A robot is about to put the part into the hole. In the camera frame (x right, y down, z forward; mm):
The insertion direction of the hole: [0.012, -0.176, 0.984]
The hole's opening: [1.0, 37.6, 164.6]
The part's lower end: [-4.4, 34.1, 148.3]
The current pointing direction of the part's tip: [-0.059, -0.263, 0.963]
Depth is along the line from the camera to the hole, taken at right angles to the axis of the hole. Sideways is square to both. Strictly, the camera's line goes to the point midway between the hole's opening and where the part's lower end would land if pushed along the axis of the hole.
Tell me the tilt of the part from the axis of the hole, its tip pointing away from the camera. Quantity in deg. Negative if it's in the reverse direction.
-5
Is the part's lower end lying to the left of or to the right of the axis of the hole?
left
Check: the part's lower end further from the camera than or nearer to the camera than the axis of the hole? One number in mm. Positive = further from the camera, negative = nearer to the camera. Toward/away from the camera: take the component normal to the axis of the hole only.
-6.0
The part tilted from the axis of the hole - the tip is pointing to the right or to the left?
left
